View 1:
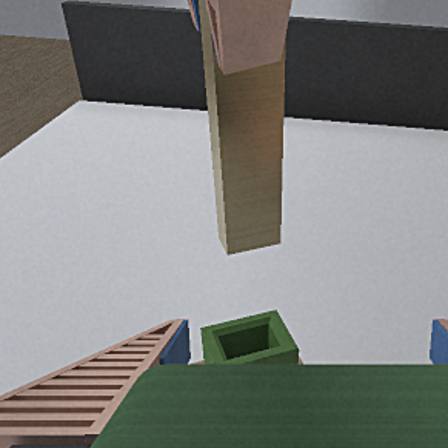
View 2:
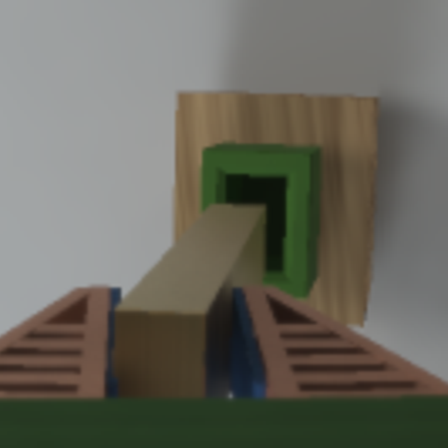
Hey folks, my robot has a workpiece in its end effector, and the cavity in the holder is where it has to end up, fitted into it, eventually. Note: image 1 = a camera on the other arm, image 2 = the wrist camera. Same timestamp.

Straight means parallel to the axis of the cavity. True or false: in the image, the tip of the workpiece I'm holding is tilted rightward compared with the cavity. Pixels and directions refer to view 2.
False
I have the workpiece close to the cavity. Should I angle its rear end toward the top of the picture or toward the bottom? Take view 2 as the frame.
Top
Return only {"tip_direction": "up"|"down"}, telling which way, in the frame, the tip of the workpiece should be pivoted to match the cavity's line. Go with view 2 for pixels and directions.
{"tip_direction": "down"}
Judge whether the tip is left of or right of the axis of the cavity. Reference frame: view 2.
right
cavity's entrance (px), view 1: (248, 337)
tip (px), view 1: (249, 240)
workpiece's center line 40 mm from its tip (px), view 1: (245, 105)
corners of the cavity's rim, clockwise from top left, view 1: (217, 332), (268, 320), (280, 342), (227, 356)
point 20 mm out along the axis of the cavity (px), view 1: (248, 294)
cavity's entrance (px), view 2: (254, 224)
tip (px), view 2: (237, 253)
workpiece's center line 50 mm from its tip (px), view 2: (198, 320)
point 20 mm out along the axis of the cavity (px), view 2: (240, 236)
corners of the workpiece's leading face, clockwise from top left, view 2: (211, 203), (265, 205), (262, 302), (208, 300)
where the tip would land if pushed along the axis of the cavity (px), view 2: (266, 224)
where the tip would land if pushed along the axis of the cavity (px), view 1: (251, 342)
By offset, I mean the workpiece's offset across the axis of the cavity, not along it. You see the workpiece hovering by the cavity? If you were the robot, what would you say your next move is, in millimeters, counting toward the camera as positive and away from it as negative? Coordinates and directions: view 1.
-2.3 mm
